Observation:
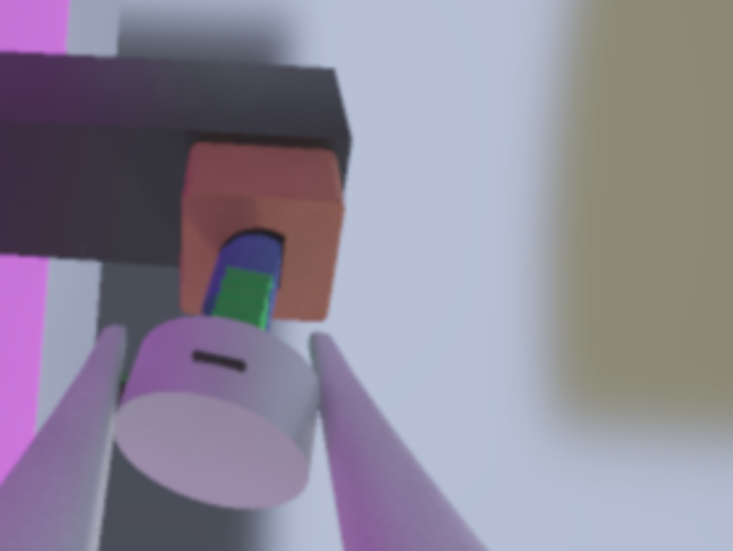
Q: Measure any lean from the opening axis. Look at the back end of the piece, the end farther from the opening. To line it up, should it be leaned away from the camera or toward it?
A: Toward it
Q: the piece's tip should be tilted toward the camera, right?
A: no
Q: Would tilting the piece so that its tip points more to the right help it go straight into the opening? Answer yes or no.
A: no
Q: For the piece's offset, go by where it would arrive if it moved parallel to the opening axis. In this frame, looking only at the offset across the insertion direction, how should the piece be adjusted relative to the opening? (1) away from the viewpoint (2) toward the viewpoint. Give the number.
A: 1
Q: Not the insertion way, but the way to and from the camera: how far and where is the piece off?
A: 2 mm too close to the camera
